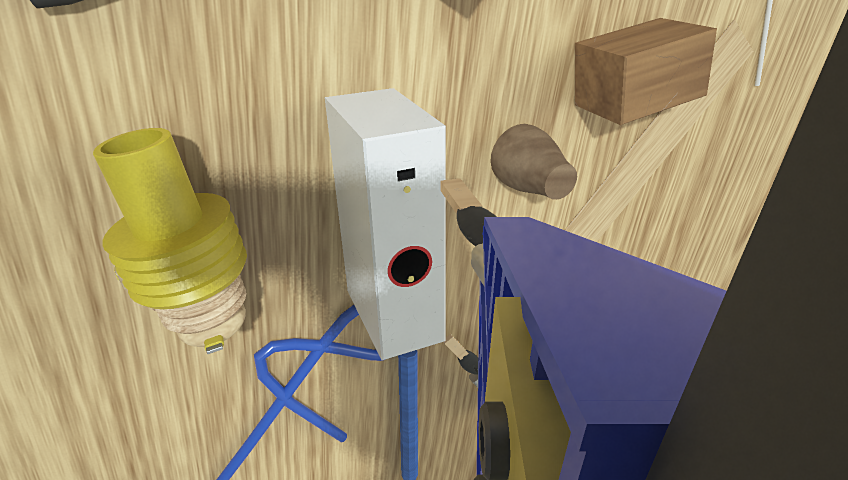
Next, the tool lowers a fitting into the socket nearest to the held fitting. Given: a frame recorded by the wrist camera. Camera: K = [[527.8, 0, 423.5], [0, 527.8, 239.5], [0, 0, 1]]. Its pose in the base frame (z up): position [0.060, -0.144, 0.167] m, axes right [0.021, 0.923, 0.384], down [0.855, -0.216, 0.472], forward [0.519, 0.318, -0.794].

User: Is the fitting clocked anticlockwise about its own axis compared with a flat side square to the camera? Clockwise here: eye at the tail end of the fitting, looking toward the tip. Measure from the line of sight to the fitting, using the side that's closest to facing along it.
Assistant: no

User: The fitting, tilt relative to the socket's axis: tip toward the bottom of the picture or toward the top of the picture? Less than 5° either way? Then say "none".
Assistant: none

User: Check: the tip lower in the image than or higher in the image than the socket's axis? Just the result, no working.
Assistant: higher

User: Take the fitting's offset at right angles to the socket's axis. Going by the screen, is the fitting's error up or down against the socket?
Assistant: The error is up on the screen.

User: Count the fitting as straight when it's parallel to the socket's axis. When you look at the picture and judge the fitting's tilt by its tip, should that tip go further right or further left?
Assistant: The tip should go further left.

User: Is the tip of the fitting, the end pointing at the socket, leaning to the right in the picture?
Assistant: Yes

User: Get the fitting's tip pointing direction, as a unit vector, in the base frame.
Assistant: [0.03, 0.14, -0.99]

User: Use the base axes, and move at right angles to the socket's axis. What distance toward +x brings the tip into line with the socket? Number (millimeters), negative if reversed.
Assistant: 9

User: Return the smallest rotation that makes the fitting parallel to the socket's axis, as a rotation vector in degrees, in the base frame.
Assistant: [-8, 2, 0]

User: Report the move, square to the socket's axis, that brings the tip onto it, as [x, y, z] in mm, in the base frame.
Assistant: [9.1, -0.1, 0.0]
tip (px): x=450, y=184
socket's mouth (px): x=406, y=174
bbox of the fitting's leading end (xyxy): [440, 177, 460, 190]
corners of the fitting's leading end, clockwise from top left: x=440, y=180, x=460, y=177, x=459, y=188, x=440, y=190
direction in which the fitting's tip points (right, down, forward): [-0.25, -0.47, 0.85]
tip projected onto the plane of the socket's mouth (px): x=405, y=143
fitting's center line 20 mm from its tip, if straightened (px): x=494, y=224
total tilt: 8°
